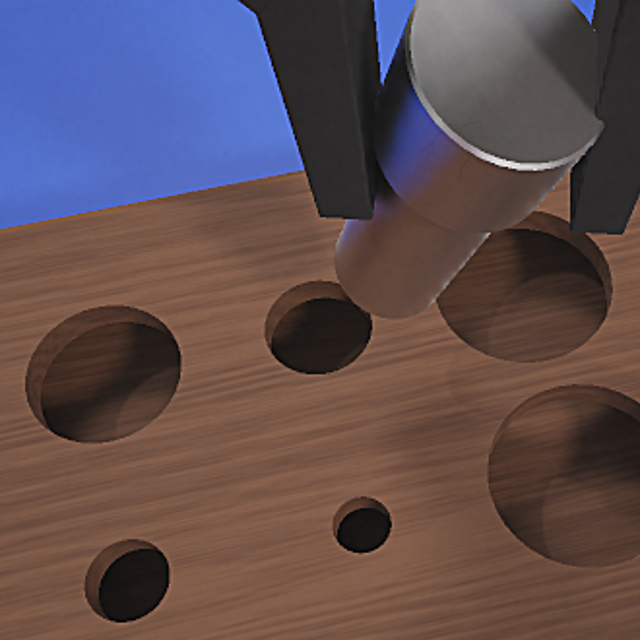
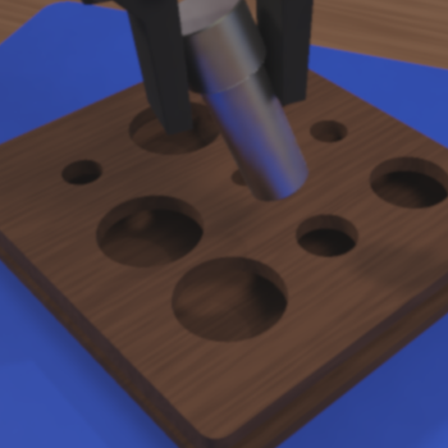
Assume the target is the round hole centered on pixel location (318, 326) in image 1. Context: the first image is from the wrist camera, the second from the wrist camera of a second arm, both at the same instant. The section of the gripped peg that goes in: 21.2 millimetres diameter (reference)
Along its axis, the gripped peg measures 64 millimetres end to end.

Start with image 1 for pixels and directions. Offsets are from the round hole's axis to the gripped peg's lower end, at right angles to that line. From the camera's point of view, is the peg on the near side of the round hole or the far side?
The near side.
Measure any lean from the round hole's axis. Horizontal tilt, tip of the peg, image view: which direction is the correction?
Right
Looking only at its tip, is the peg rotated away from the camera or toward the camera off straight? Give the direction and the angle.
Away from the camera, 15°
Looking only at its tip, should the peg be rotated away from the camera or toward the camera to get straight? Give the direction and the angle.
Toward the camera, 15°
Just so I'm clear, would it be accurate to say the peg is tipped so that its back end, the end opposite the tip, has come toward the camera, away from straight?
Yes
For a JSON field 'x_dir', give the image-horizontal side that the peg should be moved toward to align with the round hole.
left
